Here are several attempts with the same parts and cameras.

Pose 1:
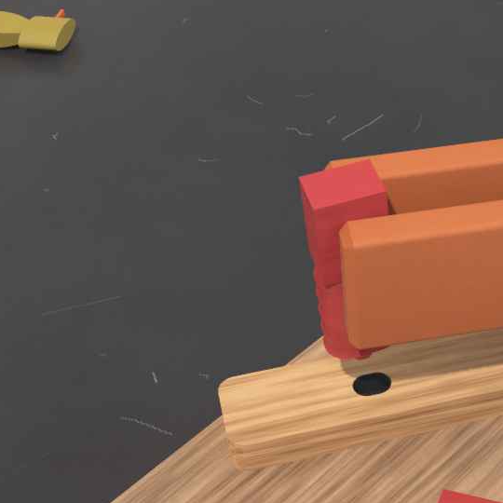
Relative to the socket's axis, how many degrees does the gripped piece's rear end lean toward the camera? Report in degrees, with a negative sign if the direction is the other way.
2
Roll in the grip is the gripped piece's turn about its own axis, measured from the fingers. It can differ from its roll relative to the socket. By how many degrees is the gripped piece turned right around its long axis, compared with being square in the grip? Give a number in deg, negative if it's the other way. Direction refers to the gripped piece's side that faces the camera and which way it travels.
7
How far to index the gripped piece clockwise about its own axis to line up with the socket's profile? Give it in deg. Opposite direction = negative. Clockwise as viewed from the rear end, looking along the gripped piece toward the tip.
4
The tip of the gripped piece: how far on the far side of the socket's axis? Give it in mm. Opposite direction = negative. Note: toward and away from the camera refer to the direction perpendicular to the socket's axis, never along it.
-2.3
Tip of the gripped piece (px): [362, 354]
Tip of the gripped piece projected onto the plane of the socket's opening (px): [365, 393]
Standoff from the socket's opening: 10.7 mm

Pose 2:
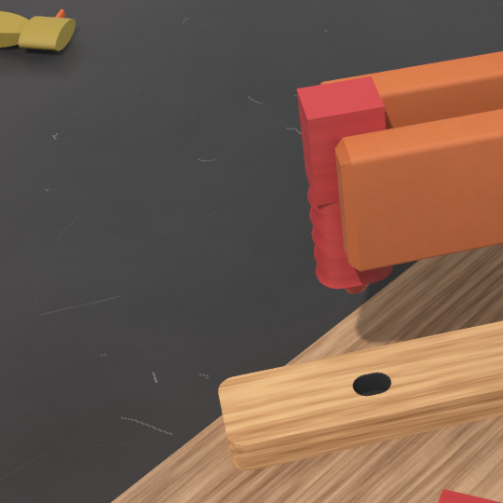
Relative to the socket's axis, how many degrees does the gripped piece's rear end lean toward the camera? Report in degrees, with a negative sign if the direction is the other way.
0
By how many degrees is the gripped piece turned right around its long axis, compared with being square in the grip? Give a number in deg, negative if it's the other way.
0
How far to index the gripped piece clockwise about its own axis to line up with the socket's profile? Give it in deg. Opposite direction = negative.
0
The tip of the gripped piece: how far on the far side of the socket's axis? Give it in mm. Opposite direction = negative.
0.2
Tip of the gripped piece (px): [355, 288]
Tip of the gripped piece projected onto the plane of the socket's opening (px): [364, 384]
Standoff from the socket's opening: 25.4 mm

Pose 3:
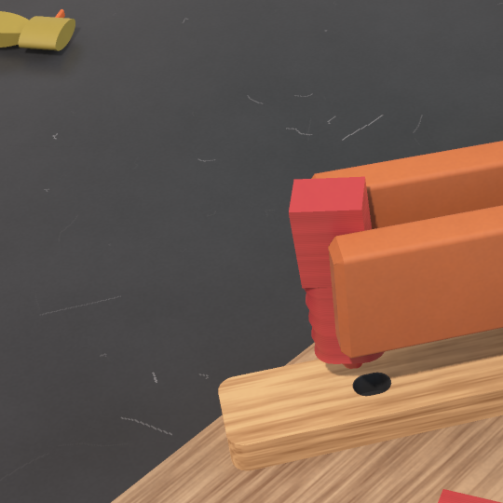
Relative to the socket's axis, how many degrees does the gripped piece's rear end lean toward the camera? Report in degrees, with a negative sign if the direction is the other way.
0
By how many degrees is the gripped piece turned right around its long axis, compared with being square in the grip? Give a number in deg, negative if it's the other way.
-16
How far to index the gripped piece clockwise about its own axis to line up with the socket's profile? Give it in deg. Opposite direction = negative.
-17
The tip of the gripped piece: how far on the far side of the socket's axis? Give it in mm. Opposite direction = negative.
1.3
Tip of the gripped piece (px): [353, 363]
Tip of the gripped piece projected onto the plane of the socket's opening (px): [354, 380]
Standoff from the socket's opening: 4.8 mm

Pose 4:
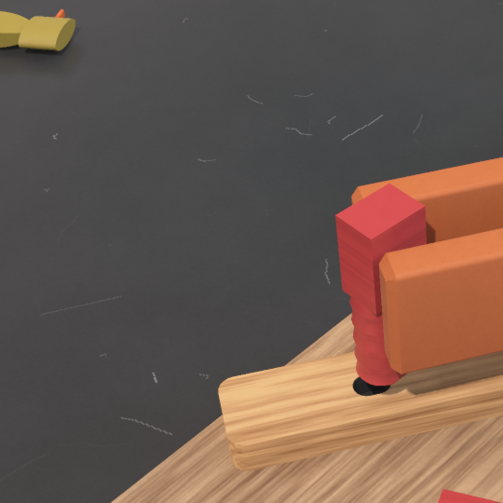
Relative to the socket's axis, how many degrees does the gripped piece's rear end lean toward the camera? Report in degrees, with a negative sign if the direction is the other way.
0
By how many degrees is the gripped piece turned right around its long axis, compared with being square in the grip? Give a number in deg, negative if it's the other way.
27
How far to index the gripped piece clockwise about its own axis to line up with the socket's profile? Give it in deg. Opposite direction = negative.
29
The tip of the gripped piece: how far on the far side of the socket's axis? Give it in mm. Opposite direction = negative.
-1.6
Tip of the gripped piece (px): [391, 379]
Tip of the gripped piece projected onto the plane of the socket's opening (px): [392, 388]
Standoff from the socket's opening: 2.8 mm

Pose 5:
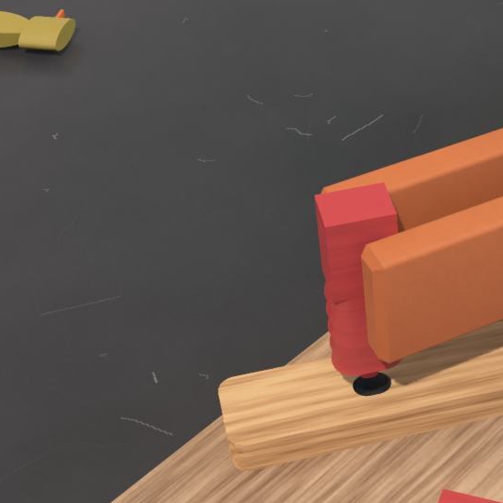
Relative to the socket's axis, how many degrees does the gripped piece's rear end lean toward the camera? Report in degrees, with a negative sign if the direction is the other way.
0
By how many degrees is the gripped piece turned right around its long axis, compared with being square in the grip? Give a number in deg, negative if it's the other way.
-12
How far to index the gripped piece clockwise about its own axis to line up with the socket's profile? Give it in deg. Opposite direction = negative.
0
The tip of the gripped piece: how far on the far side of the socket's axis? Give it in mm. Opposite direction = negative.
0.1
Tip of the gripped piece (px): [368, 373]
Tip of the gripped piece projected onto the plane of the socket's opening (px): [369, 383]
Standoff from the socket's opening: 3.1 mm

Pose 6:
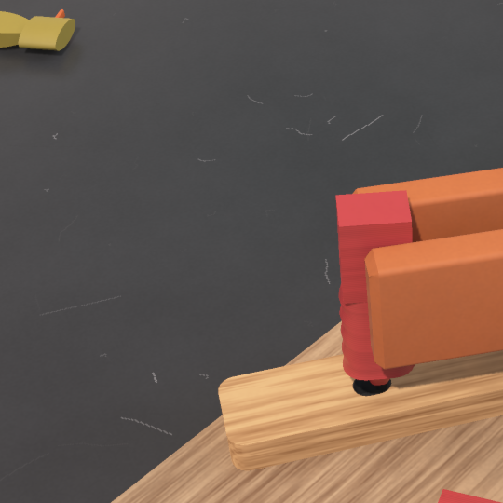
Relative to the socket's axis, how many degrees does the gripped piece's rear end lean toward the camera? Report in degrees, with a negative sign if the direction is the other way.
-2
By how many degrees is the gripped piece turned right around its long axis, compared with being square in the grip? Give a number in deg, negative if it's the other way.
-5
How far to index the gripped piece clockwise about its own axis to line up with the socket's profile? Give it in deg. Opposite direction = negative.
-8
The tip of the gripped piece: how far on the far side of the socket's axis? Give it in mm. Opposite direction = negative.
-0.4
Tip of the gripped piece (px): [379, 380]
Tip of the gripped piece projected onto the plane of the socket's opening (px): [379, 384]
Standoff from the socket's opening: 1.3 mm

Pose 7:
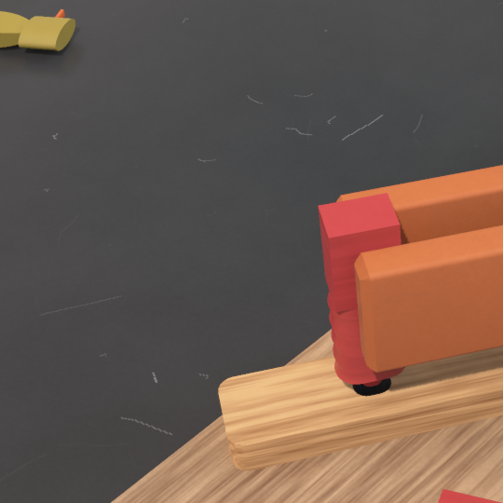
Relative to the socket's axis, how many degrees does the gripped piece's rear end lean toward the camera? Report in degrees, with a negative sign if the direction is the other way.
0
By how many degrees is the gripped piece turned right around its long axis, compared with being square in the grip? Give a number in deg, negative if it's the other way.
0
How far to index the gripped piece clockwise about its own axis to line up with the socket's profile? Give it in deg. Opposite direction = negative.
0
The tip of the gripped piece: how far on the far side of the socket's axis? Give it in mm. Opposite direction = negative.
0.0
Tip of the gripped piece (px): [371, 381]
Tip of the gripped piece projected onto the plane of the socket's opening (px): [372, 384]
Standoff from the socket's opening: 0.8 mm

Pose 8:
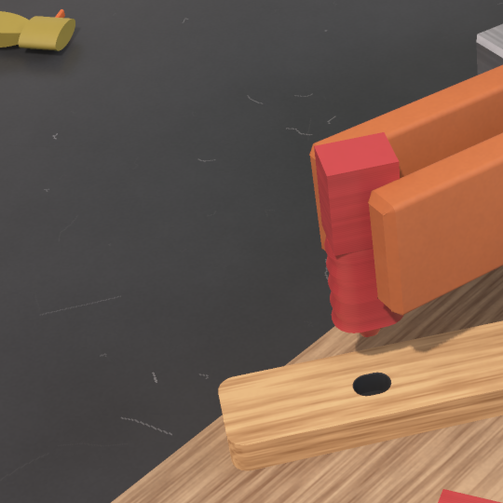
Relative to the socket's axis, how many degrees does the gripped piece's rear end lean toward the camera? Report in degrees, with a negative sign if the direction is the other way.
-1
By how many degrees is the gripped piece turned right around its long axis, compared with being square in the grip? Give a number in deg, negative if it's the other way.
-18
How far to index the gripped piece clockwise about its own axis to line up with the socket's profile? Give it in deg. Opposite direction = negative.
2
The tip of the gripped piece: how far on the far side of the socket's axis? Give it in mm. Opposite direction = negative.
2.8
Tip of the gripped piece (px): [369, 331]
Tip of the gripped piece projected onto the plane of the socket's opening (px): [372, 373]
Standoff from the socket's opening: 11.5 mm
